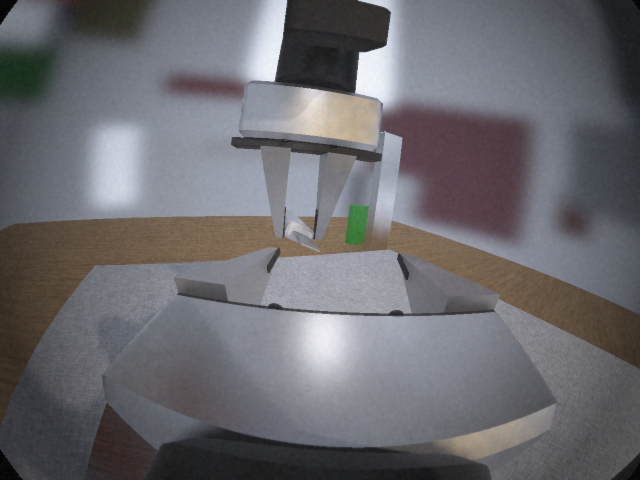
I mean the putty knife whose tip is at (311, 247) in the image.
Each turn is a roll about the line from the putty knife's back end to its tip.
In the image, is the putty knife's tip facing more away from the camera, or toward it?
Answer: Toward
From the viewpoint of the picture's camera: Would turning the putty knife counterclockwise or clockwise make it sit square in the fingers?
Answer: Counterclockwise
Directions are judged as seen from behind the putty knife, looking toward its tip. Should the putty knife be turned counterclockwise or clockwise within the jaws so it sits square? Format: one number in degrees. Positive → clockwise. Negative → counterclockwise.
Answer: +21.4
